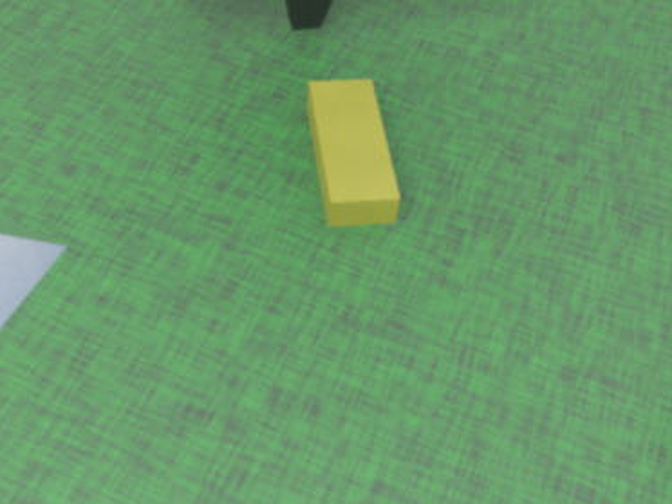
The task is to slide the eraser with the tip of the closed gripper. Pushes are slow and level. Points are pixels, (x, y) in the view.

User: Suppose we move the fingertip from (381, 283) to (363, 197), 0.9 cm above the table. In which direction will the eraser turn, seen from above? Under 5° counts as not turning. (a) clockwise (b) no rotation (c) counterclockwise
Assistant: b

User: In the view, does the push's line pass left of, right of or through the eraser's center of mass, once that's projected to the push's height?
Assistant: Through it

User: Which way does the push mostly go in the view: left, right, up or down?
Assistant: up
